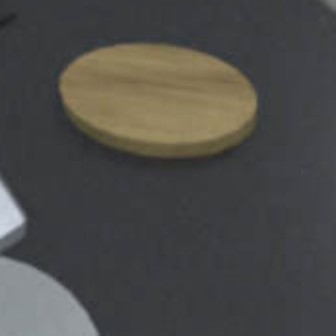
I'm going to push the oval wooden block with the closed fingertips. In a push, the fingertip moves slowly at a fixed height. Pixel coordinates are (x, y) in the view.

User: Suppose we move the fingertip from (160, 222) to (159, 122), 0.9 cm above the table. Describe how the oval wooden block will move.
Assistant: It slides along with almost no turn.
